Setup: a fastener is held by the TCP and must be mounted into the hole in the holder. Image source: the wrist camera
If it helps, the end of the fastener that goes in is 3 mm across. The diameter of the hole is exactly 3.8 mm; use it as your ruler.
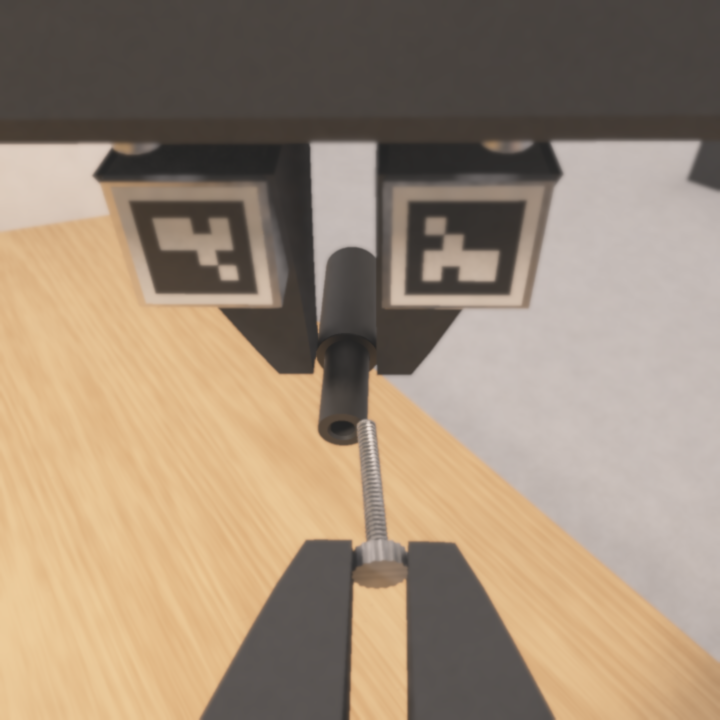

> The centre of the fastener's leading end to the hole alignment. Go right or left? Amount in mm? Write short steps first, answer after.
Leading end at (366, 425), hole at (342, 430)
Gap along the axis ≈ 0.3 mm
Pushed straight in, it lands at (366, 423)
Its miss has a component of 23.6 px right
Scale that way ≈ 6.57 px/mm
Offset = 23.6 / 6.57 = 3.6 mm
So: Left, 3.6 mm
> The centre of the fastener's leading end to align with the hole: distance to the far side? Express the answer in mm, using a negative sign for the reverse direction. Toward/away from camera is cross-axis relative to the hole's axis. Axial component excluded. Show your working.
Leading end at (366, 425), hole at (342, 430)
Gap along the axis ≈ 0.3 mm
Pushed straight in, it lands at (366, 423)
Its miss has a component of 7.9 px to the near side
Scale that way ≈ 4.22 px/mm
Offset = 7.9 / 4.22 = 1.9 mm
So: 1.9
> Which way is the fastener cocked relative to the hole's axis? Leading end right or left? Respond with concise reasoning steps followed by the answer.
Leading end at (366, 425)
20 mm back along its center line: (377, 542)
If it were straight, that would be at (362, 544)
The difference has a component of 14.3 px right
At about 7.77 px/mm, that's 14.3 / 7.77 = 1.8 mm
Its back end leans asin(1.8 / 20) = 5° that way, so its leading end points left
So: Left
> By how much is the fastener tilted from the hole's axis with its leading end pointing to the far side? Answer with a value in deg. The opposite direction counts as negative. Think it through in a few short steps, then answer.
If it were straight, the fastener would be seen about 50° from end-on
It's seen about 49° from end-on
Its back end leans 50 - 49 = 1° to the near side, so its leading end points to the far side
So: 1
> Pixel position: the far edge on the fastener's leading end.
(366, 431)
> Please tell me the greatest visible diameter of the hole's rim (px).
25 px
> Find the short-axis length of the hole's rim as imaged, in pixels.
16 px
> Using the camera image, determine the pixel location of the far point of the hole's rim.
(342, 438)
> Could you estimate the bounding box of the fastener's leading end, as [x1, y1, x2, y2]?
[357, 418, 375, 431]
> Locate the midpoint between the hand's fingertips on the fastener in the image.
(380, 555)
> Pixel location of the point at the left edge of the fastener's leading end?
(356, 425)
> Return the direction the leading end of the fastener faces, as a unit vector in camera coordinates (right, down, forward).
[-0.06, -0.69, 0.72]
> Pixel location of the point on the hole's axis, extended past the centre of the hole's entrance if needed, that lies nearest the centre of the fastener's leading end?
(342, 431)
